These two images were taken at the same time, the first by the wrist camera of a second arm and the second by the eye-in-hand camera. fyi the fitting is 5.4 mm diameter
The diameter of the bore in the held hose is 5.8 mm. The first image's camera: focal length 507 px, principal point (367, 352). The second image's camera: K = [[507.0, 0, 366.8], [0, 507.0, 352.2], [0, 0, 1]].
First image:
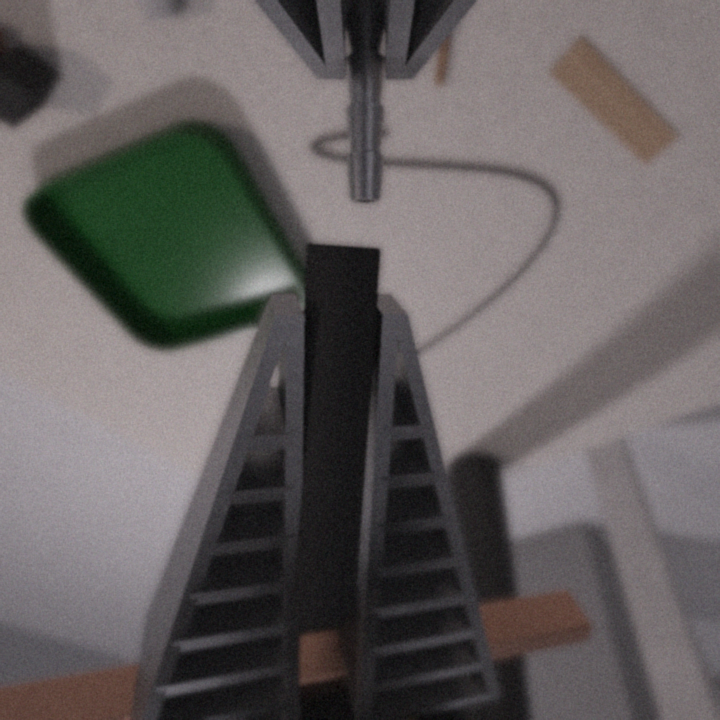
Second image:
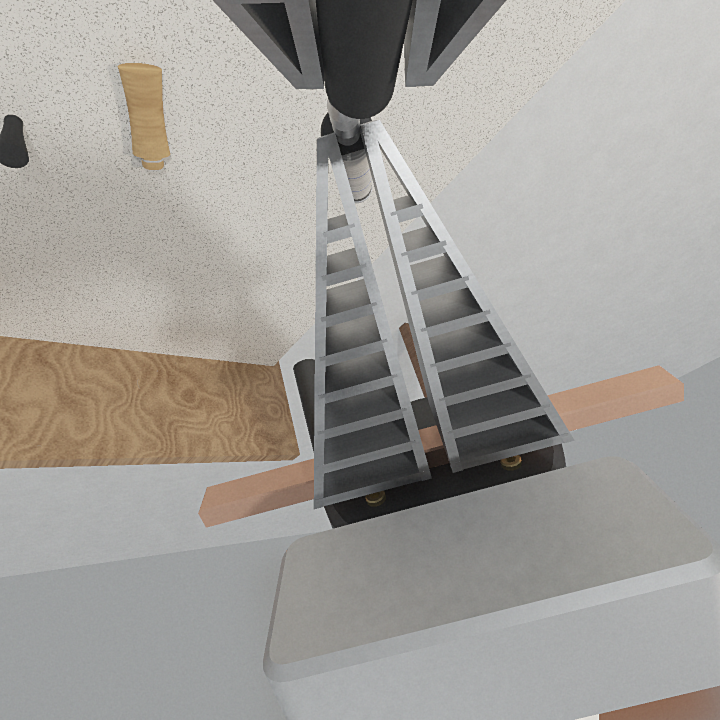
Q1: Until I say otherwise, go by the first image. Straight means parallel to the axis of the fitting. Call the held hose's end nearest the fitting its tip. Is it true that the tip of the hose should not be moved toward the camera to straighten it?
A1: Yes
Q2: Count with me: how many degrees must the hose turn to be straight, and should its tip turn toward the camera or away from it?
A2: 5.4 degrees, away from the camera.
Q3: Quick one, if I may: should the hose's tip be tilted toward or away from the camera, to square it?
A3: Away
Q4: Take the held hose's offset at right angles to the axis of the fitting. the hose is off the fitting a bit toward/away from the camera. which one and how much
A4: toward, 0.9 mm
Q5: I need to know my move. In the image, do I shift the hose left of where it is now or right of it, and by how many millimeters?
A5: Right of it, 2.9 mm
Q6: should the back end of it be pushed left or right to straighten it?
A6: right
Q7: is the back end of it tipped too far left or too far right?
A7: left
